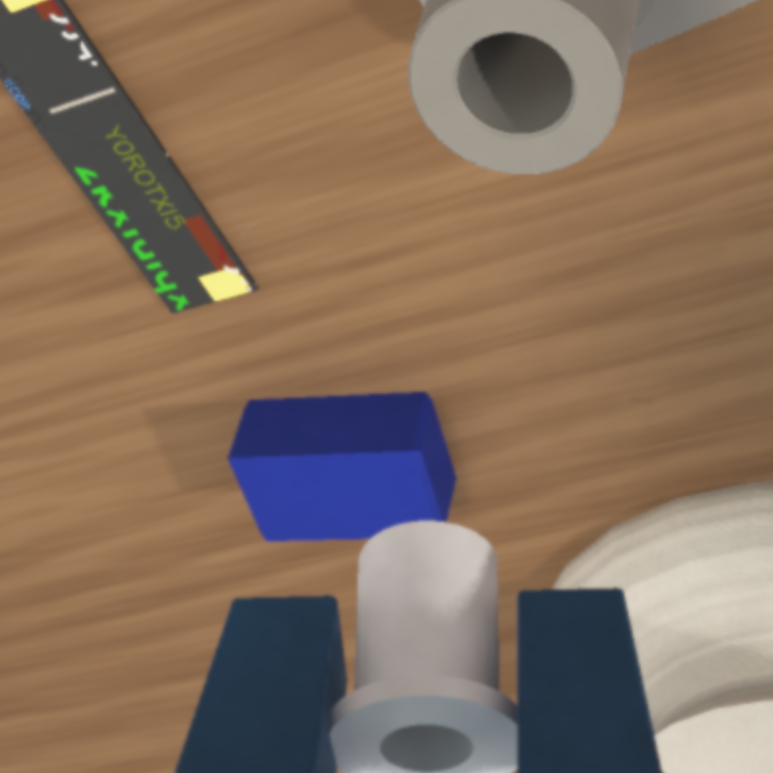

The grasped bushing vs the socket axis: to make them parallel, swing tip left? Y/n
no

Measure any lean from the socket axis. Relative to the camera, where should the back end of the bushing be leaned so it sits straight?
Toward the camera

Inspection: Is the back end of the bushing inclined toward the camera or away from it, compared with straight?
The back end is inclined 3° away from the camera.

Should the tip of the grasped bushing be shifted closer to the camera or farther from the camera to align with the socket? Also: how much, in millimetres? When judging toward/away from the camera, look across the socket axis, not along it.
closer, 6.3 mm

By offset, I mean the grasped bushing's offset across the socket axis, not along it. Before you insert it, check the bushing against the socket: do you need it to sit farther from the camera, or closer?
Closer

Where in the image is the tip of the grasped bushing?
(428, 563)

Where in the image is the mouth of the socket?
(514, 87)

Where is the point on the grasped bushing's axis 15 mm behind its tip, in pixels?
(427, 702)

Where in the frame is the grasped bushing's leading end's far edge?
(418, 602)

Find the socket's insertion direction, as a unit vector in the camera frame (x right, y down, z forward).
[0.14, -0.78, 0.61]

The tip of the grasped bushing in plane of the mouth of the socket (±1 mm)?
no

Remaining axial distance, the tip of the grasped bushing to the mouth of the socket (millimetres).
64.1 mm

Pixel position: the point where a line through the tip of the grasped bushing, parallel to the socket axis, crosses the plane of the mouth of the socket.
(524, 138)
